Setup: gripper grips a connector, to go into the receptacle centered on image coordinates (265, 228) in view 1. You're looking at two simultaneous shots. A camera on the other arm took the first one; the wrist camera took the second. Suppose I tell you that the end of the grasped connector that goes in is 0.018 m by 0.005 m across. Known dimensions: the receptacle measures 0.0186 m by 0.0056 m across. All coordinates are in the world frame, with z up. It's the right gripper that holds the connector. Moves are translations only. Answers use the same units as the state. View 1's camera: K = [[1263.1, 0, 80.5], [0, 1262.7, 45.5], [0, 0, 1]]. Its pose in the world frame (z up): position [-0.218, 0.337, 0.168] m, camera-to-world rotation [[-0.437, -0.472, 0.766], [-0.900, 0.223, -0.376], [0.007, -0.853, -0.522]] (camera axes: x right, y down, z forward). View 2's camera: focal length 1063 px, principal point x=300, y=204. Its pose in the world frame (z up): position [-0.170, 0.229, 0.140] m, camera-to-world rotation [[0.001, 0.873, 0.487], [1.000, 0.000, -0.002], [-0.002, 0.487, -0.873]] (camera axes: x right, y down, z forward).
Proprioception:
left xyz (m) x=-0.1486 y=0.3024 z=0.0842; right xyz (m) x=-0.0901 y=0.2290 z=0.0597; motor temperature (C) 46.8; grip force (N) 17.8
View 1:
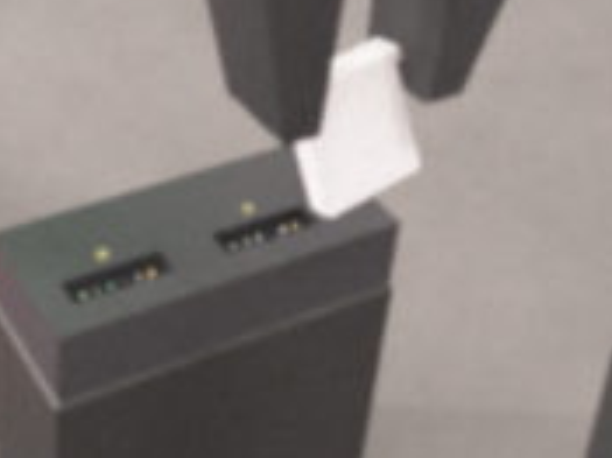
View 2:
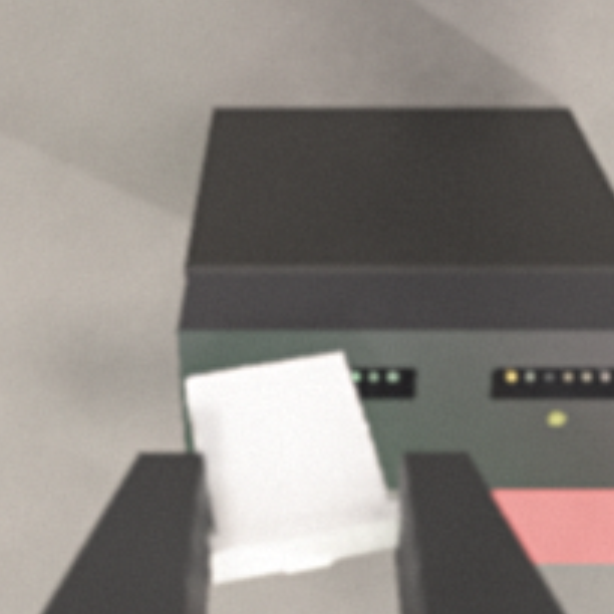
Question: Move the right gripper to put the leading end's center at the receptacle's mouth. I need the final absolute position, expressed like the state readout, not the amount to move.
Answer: x=-0.0782 y=0.2391 z=0.0460

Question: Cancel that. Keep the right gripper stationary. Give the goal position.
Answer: x=-0.0901 y=0.2290 z=0.0597

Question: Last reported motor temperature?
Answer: 46.8 C
